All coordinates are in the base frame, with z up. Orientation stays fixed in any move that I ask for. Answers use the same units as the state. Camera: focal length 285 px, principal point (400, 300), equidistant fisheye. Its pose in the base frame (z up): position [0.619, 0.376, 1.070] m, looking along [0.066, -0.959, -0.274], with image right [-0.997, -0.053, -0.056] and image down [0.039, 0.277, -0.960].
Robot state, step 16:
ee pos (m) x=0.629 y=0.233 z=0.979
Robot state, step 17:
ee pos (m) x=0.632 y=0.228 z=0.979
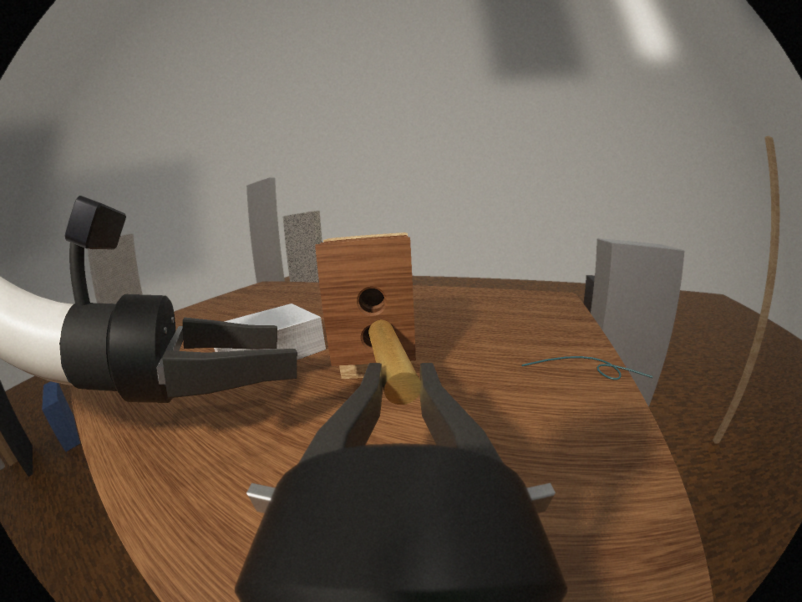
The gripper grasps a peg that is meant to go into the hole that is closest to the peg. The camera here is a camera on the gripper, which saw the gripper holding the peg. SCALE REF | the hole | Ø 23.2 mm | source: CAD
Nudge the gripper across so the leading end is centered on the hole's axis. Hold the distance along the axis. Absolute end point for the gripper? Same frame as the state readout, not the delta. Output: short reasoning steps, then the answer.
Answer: Now at x=0.632 y=0.228 z=0.979
Move by x=0.006 y=0.001 z=-0.008
x: 0.632 + 0.006 = 0.638
y: 0.228 + 0.001 = 0.229
z: 0.979 - 0.008 = 0.971
Answer: x=0.638 y=0.229 z=0.971
